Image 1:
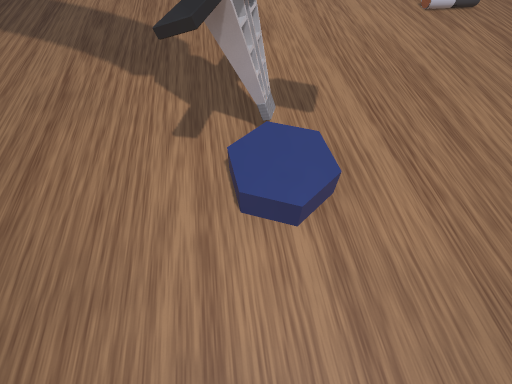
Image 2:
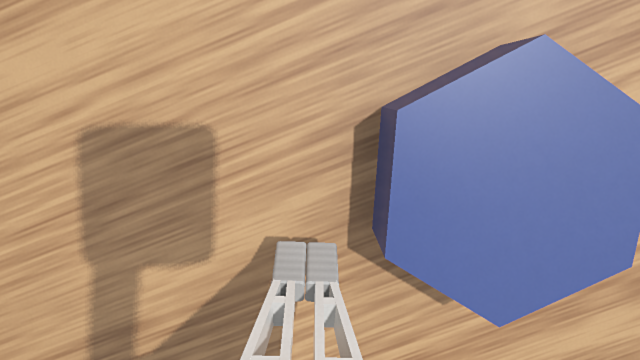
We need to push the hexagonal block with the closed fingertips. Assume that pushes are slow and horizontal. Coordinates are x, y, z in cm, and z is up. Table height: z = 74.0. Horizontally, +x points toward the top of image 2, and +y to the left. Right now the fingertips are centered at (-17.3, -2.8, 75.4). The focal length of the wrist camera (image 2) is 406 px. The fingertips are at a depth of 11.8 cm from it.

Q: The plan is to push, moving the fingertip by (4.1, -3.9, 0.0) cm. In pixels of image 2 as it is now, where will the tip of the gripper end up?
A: (451, 106)

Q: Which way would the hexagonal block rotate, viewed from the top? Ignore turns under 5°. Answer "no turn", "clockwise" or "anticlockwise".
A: clockwise

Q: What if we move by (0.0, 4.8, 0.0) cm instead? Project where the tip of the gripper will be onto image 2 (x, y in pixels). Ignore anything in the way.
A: (139, 252)

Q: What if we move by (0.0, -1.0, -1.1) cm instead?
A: (337, 237)
